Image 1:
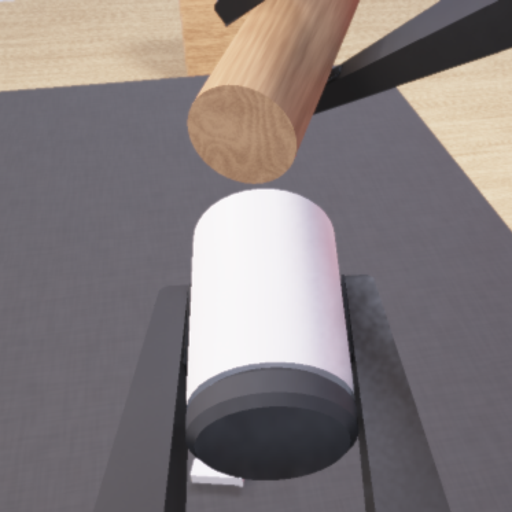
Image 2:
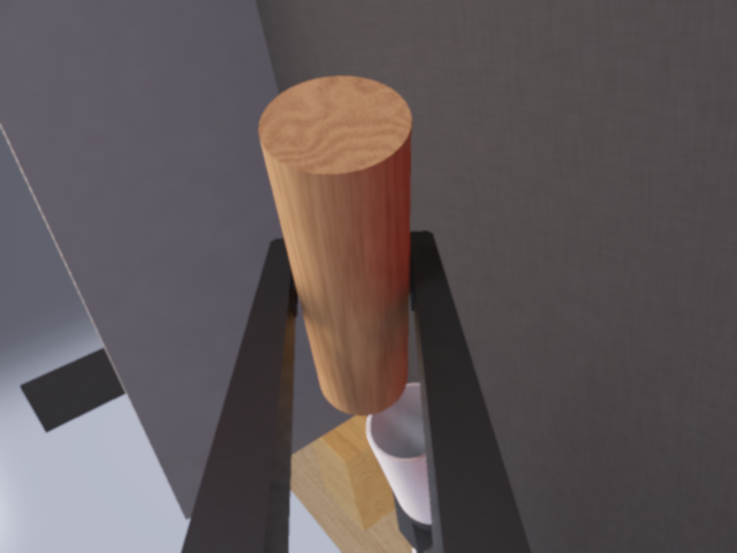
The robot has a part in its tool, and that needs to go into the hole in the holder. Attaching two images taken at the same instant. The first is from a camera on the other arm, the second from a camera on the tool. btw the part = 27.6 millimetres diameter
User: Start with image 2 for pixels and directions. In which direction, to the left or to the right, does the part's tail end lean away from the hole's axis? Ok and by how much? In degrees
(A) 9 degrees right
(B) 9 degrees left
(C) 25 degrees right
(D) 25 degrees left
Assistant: A

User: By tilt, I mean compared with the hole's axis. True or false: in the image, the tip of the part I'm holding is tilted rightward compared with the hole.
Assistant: False

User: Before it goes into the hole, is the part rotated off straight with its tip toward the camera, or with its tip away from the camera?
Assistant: It's rotated with its tip away from the camera.

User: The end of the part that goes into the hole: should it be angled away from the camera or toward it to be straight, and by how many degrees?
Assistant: Toward the camera, 15°
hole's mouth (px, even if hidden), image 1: [264, 241]
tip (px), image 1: [241, 137]
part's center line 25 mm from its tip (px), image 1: [268, 84]
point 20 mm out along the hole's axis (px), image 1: [262, 182]
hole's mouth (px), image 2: [410, 420]
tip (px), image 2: [363, 374]
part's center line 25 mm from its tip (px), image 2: [358, 331]
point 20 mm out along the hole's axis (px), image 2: [396, 384]
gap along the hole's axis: 28.7 mm
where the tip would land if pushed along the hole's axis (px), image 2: [387, 425]
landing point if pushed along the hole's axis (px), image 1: [242, 219]
